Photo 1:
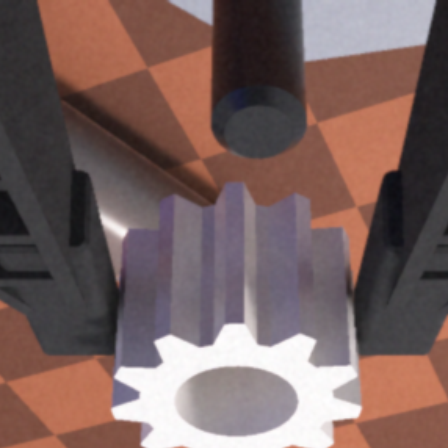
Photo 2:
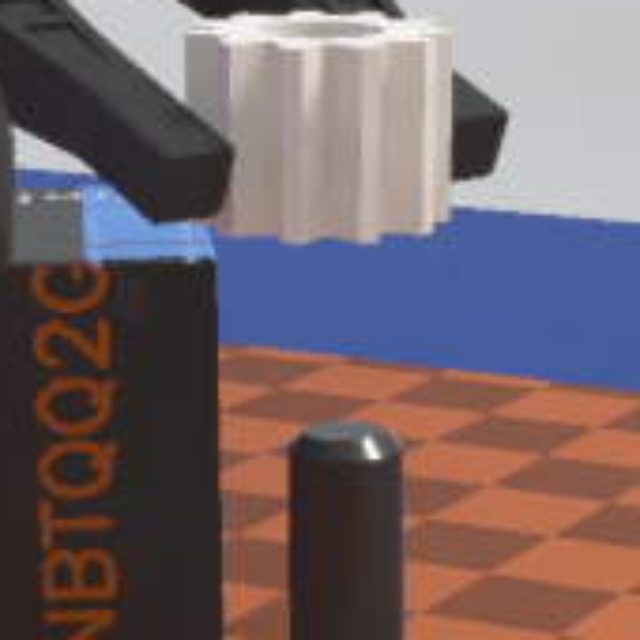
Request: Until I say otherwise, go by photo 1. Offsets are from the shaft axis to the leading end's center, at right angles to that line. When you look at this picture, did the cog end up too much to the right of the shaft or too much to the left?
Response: left

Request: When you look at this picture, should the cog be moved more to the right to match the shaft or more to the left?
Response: right

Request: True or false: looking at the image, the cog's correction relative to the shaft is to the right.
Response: True

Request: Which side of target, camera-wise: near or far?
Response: Near.
